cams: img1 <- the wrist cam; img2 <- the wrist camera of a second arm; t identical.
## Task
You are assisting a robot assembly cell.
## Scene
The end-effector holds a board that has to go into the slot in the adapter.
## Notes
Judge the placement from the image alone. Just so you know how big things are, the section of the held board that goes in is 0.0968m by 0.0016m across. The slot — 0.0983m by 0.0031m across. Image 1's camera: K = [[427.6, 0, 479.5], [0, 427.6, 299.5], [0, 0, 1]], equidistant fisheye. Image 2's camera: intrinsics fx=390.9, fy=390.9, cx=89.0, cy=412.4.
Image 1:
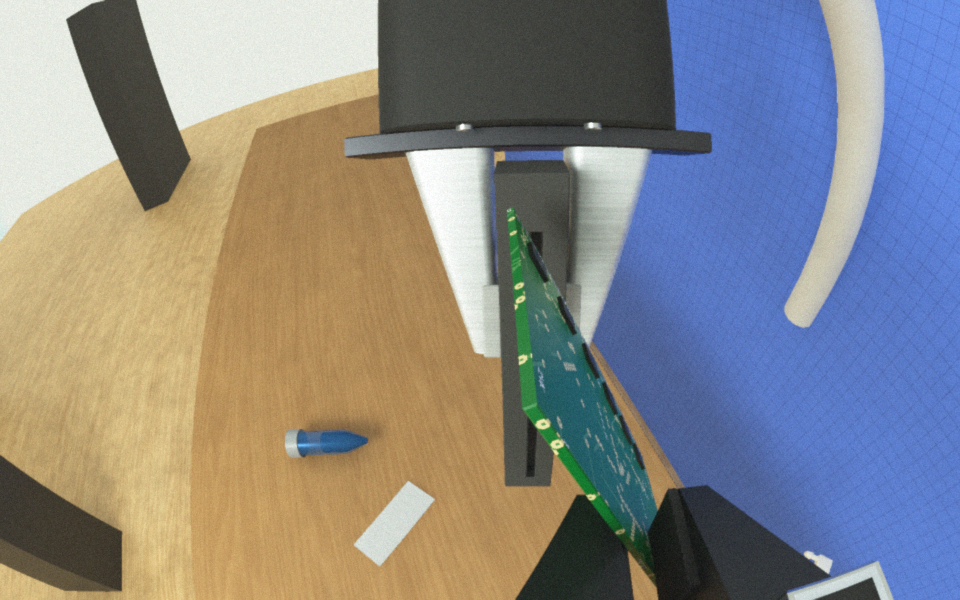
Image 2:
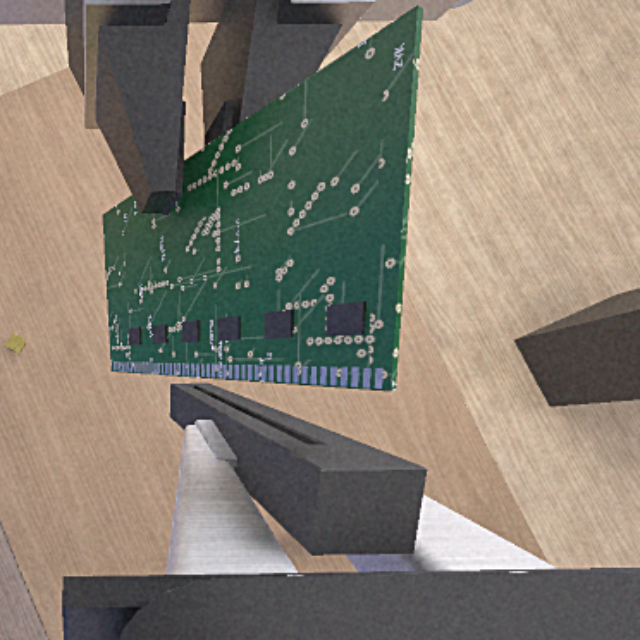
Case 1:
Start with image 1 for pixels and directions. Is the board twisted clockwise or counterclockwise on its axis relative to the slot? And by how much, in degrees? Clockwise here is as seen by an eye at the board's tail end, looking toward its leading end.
counterclockwise, 27 deg
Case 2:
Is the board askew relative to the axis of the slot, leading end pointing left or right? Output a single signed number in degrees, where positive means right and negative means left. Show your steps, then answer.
Leading end at (593, 363)
50 mm back along its center line: (636, 530)
If it were straight, that would be at (623, 529)
The difference has a component of 13.8 px right
At about 5.32 px/mm, that's 13.8 / 5.32 = 2.6 mm
Its tail end leans asin(2.6 / 50) = 3° that way, so its leading end points left
So: -3
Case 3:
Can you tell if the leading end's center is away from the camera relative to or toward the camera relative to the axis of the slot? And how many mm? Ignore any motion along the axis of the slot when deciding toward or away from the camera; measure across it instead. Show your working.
Image 1: leading end at (593, 363), slot at (534, 383)
Image 2: leading end at (199, 377), slot at (230, 403)
Let g be the gap along the axis, d the offset away from image 1's camera, and s the offset to the right in image 1
s ≈ 17.6 mm
In image 1 it looks -4.8 mm out along the axis: 0.66 g + 0.75 d - 0.08 s = -4.8
In image 2 it looks 6.9 mm out along the axis: 0.99 g + 0.14 d - 0.08 s = 6.9
Solving: g = 10.3 mm, d = -13.6 mm
So: toward, 13.6 mm
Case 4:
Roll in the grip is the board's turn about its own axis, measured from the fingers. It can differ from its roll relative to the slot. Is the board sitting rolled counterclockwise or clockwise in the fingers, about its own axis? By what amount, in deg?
counterclockwise, 27 deg
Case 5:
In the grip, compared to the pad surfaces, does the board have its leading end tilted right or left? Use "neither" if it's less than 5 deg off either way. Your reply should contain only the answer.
neither
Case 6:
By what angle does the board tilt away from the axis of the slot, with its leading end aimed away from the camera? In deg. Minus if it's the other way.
-1
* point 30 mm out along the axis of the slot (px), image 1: (535, 460)
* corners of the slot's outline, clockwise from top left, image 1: (530, 236), (542, 236), (534, 476), (526, 476)
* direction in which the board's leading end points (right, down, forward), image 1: [0.03, -0.52, 0.86]
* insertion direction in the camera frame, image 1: [0.08, -0.50, 0.86]
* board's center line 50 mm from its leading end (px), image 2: (195, 186)
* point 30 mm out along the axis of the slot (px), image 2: (236, 309)
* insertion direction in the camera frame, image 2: [0.01, 0.98, 0.19]
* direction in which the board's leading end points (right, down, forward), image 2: [0.07, 0.98, 0.18]
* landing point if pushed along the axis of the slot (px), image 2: (197, 413)
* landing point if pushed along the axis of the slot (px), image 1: (588, 340)
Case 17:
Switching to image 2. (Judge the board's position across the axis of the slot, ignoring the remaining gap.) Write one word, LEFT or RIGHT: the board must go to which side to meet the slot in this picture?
RIGHT
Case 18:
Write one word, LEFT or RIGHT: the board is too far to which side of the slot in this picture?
LEFT
